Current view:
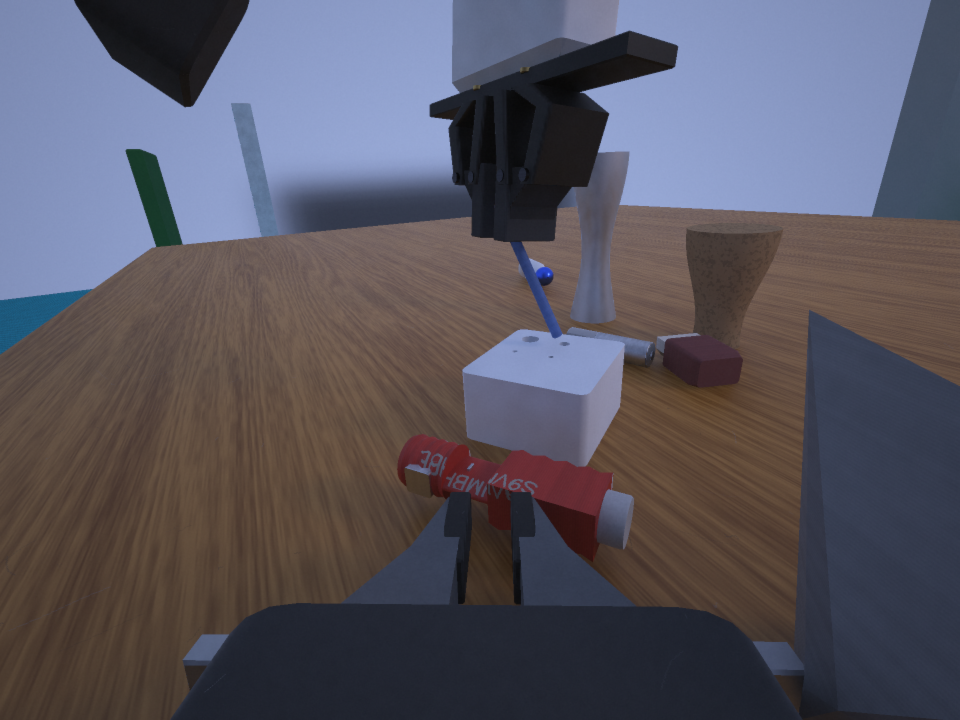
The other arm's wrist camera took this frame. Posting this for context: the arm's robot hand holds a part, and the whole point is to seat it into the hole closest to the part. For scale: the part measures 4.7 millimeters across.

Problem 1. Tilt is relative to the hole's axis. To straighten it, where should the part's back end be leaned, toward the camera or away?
It should be leaned toward the camera.
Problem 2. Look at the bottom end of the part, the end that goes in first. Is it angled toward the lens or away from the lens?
toward
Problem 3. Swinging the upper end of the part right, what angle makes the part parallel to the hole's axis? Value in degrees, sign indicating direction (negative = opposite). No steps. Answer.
24
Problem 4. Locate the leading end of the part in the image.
(558, 336)
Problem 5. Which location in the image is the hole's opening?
(564, 343)
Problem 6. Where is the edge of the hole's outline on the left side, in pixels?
(558, 343)
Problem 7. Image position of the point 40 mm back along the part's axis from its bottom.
(520, 253)
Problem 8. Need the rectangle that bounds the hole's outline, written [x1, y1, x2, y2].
[558, 342, 569, 345]
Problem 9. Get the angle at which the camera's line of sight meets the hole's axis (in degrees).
69 deg
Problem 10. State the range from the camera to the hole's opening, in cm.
20.6 cm
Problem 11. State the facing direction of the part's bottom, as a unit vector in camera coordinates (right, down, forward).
[0.42, 0.90, 0.11]
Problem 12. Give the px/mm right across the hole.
2.2
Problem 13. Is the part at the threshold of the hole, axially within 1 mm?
No
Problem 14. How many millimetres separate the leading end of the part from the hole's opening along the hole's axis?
4.1 mm
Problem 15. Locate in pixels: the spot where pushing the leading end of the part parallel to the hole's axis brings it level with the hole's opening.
(557, 345)
